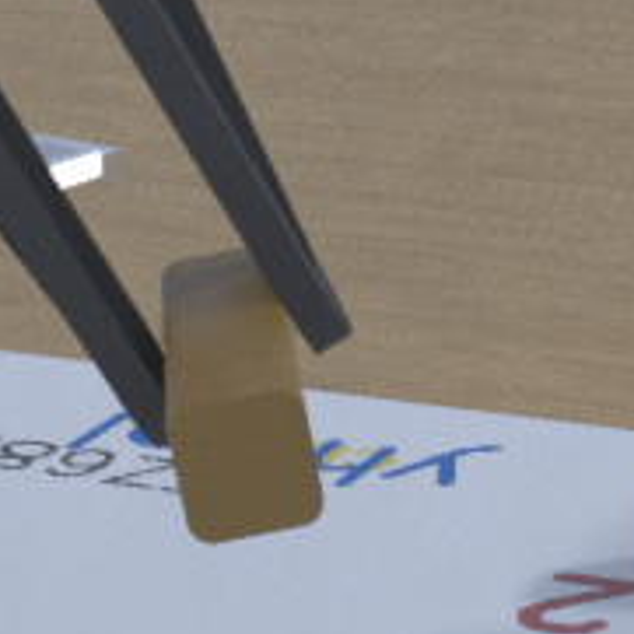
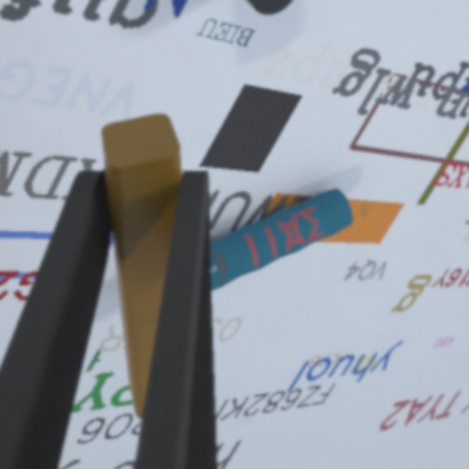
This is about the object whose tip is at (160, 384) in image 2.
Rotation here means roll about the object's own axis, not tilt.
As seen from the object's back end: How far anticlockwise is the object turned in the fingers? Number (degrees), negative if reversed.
20

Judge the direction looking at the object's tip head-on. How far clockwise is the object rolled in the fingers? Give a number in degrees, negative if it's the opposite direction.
20

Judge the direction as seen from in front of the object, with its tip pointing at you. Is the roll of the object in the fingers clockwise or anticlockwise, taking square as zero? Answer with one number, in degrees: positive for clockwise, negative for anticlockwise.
20
